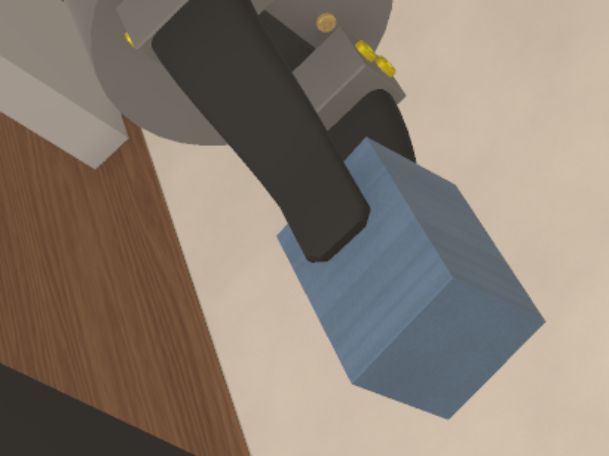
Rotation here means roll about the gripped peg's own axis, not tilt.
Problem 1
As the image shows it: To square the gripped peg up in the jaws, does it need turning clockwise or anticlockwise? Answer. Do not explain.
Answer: Clockwise
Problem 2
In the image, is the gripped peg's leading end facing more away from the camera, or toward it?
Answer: Toward
